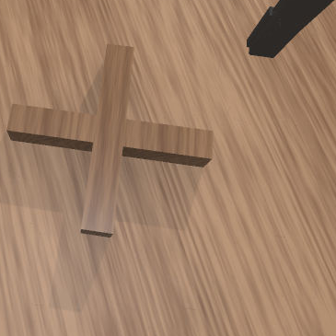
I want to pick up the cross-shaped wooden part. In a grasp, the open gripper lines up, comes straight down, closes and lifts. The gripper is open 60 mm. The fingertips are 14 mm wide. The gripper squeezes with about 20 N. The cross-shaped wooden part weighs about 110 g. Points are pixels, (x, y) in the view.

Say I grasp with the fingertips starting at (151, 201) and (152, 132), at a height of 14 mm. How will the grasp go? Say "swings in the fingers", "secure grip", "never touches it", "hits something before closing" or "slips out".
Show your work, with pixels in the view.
Way in: a finger hits the cross-shaped wooden part at (145, 122).
Answer: hits something before closing
